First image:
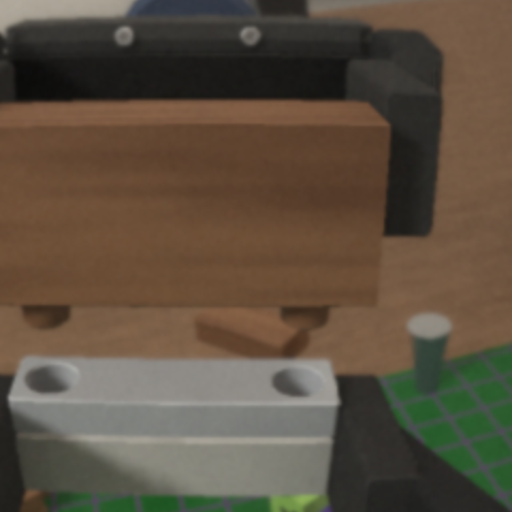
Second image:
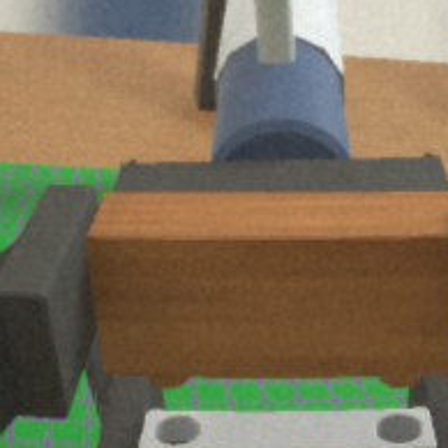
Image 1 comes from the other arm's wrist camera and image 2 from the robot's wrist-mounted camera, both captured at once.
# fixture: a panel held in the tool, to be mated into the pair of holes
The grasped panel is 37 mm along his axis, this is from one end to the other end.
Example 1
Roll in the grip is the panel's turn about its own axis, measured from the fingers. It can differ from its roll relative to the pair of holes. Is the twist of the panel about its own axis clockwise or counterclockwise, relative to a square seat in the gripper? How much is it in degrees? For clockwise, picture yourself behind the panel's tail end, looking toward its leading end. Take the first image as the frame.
0 degrees
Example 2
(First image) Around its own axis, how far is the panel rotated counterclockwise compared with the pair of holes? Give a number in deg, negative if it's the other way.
0
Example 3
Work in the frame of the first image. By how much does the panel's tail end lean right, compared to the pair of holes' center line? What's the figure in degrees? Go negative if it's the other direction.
0
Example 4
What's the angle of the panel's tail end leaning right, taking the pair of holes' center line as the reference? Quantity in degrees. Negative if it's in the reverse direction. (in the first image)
0
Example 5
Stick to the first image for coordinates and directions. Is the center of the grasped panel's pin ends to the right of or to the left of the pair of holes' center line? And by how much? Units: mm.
0 mm
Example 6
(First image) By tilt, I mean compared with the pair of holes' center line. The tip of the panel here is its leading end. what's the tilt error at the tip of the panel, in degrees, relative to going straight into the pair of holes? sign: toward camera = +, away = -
+5°
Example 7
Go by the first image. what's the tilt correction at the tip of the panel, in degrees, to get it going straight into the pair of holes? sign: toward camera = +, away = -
-5°
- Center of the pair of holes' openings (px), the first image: [174, 379]
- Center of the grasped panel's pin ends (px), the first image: [174, 321]
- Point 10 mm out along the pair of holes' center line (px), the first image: [173, 333]
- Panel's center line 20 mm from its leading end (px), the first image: [172, 212]
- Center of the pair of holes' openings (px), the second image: [286, 430]
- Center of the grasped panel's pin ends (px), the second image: [283, 379]
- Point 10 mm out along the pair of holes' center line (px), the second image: [285, 391]
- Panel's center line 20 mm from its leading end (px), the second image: [282, 295]
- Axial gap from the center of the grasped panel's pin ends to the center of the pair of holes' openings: 13 mm
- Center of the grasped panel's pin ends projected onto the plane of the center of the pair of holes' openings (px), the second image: [285, 429]
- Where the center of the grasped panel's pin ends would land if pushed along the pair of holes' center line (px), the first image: [175, 380]
